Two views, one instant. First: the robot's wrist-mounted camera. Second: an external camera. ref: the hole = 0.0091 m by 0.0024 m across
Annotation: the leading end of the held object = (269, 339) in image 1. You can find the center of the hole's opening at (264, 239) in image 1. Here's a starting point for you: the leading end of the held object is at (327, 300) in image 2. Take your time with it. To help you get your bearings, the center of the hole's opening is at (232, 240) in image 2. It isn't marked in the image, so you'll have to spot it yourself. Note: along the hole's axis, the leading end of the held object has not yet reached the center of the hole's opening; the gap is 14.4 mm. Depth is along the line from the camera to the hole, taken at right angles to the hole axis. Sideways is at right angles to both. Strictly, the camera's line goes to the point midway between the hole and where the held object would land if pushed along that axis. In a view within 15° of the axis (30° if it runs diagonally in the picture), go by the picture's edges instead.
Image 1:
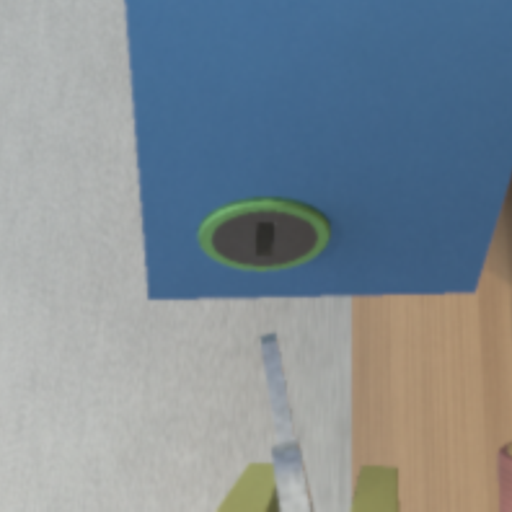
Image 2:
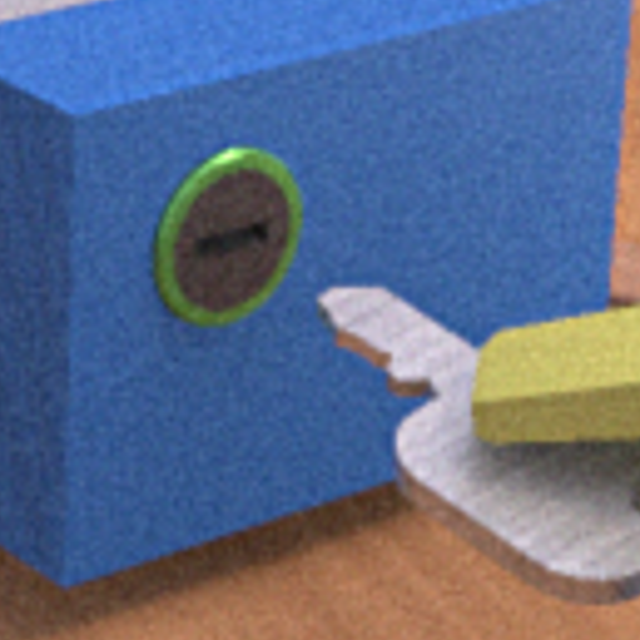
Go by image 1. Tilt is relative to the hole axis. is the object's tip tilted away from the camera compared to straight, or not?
yes

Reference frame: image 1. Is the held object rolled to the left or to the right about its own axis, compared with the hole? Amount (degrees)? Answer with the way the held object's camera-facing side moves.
8.3° left

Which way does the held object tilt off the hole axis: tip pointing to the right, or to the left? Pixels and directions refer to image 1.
left

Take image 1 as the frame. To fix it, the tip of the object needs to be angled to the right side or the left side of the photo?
It needs to be angled to the right side.
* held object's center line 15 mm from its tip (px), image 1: (288, 449)
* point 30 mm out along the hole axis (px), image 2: (441, 347)
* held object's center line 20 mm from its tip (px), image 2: (483, 404)
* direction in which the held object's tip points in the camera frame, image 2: [-0.63, -0.43, 0.65]
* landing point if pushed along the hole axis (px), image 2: (230, 250)
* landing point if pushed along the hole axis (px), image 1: (272, 240)
